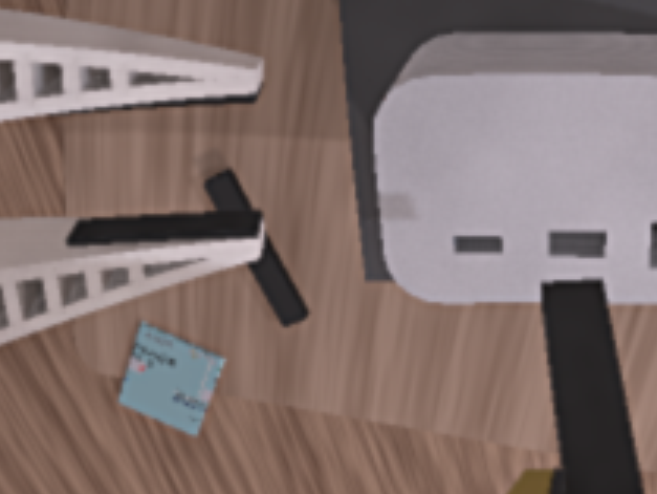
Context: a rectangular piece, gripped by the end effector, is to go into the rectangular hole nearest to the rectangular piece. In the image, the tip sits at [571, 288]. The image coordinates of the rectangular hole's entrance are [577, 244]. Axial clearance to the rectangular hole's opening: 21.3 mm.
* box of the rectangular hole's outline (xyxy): [548, 231, 606, 257]

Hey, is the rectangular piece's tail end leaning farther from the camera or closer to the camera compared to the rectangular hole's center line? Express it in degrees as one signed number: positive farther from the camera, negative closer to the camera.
13

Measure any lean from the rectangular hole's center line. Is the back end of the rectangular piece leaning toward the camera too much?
No
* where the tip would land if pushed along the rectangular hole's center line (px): [571, 233]
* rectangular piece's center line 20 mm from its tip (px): [584, 375]

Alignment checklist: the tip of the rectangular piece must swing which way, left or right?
right

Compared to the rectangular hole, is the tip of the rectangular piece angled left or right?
Left.
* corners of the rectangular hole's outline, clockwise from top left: [548, 231], [606, 231], [605, 257], [548, 257]

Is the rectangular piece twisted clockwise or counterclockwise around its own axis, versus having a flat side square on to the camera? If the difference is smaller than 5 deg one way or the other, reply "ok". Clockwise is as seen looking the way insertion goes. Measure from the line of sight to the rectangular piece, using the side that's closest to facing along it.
clockwise

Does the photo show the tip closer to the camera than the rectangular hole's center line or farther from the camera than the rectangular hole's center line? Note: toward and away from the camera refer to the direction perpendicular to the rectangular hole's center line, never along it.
closer
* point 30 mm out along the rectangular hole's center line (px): [578, 326]
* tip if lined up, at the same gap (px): [577, 300]
